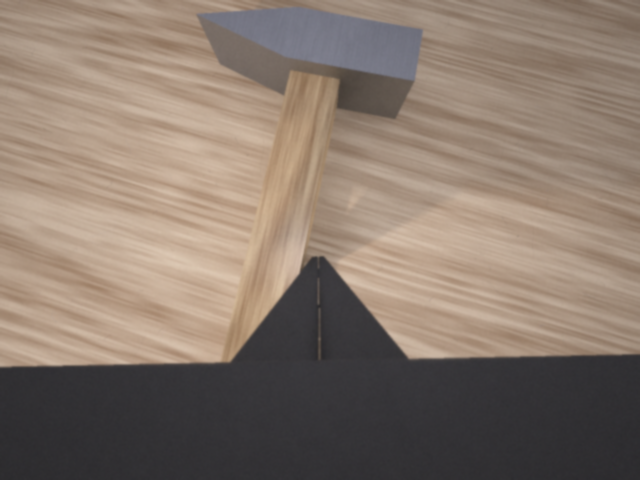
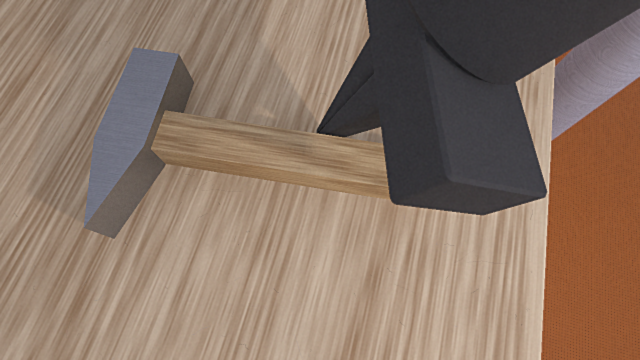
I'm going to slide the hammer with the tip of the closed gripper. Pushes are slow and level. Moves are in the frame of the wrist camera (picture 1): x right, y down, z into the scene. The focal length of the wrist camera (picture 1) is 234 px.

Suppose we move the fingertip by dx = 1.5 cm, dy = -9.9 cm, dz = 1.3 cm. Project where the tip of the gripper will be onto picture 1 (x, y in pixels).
(342, 102)

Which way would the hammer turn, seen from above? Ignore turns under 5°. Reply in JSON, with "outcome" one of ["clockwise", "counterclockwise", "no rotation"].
{"outcome": "no rotation"}

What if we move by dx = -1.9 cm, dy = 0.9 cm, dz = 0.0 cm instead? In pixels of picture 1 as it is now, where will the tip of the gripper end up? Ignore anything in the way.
(285, 278)

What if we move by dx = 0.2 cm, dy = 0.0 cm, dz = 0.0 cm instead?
(322, 263)

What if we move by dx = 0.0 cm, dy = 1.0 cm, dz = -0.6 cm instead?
(318, 282)
